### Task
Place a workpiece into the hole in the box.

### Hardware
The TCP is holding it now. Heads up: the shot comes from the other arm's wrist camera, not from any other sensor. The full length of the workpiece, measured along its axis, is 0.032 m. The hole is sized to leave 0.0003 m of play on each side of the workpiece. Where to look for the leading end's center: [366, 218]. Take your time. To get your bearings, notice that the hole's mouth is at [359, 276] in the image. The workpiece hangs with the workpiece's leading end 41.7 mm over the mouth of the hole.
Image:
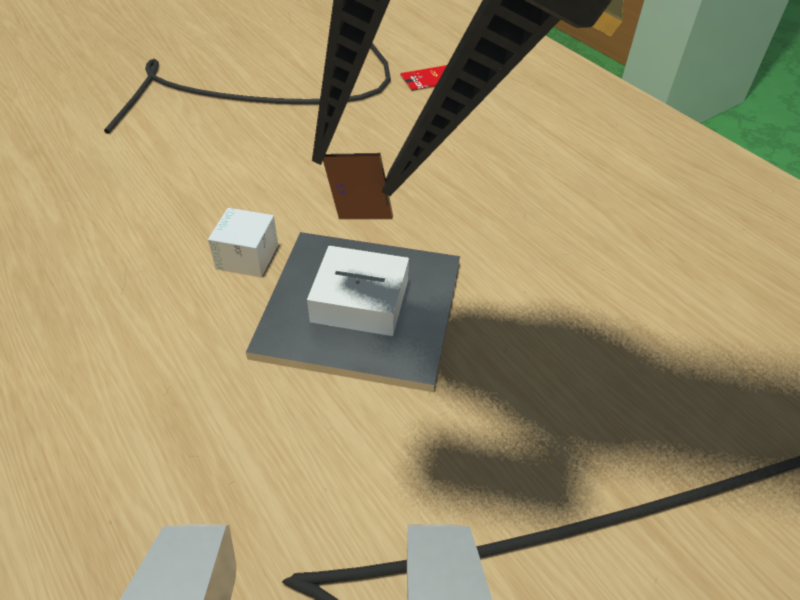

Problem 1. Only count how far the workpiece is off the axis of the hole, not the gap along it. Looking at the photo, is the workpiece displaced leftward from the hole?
No
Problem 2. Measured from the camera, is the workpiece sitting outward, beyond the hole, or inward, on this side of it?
Inward
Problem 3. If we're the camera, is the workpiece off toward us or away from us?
toward us
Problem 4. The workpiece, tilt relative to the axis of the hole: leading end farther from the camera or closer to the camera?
closer
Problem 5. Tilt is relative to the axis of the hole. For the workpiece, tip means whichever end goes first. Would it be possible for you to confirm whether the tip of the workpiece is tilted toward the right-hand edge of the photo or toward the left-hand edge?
It is tilted toward the right-hand edge.
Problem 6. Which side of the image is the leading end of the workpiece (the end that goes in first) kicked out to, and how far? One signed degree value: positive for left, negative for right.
-10°
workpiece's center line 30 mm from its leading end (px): [351, 158]
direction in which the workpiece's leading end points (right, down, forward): [0.15, 0.70, 0.70]
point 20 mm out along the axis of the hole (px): [358, 245]
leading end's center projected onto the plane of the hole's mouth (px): [367, 285]
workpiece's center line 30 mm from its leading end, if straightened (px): [364, 160]
